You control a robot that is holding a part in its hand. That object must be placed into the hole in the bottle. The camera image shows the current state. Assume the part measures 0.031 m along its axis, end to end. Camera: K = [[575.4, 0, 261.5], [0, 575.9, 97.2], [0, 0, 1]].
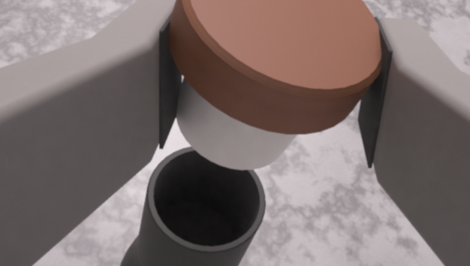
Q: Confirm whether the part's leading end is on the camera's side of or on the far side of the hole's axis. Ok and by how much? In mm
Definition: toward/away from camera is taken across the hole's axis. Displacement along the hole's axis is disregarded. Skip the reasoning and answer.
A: 0 mm

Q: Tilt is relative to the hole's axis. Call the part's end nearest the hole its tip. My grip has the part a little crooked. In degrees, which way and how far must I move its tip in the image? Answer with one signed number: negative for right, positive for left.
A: -5°

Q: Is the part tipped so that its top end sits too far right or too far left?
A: right

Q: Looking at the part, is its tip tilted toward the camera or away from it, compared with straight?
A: toward

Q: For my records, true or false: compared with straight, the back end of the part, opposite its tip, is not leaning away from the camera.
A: False

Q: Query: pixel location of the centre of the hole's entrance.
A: [207, 195]

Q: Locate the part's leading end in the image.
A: [233, 120]

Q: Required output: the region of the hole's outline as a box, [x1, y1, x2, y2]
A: [153, 150, 259, 246]

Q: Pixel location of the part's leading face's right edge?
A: [287, 142]

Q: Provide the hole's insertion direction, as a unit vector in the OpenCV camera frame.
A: [-0.24, 0.61, 0.76]

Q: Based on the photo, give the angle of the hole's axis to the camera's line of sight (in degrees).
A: 30°

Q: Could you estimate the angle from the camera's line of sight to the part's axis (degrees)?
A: 43°

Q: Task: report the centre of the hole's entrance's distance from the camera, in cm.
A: 14.9 cm

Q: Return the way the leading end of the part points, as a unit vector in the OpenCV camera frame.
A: [-0.34, 0.63, 0.70]

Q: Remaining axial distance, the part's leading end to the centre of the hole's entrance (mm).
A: 33 mm

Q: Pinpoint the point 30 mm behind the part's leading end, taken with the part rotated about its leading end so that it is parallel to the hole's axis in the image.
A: [268, 19]

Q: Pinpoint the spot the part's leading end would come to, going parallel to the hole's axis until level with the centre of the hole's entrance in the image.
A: [207, 195]

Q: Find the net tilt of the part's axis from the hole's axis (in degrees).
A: 7°
